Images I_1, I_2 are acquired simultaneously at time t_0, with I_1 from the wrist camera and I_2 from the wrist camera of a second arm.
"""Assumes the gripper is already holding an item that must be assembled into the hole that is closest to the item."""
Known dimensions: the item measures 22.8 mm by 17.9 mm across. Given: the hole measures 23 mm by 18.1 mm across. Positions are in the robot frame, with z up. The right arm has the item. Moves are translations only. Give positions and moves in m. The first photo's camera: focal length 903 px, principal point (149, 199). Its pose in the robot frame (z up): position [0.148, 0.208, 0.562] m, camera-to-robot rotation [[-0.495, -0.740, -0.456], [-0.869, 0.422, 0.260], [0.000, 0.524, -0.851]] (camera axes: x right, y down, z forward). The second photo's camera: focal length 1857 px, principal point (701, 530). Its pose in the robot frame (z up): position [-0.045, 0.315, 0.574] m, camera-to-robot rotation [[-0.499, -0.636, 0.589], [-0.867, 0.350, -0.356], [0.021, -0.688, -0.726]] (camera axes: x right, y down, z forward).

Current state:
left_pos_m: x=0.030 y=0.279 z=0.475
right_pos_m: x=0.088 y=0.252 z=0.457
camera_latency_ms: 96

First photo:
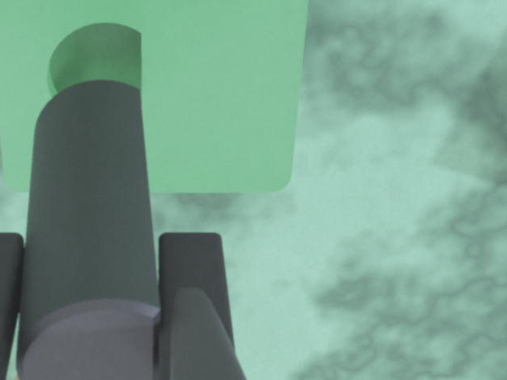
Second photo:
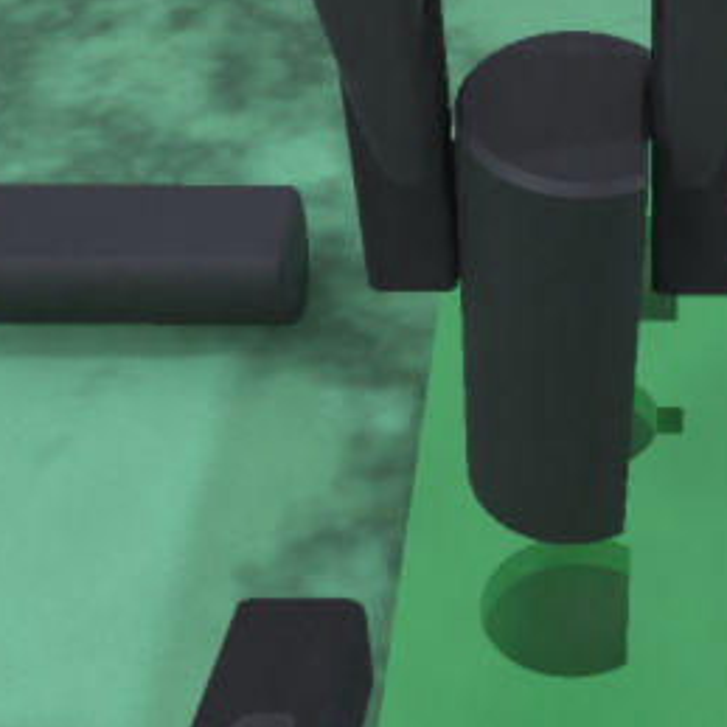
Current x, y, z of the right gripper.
x=0.088 y=0.252 z=0.457
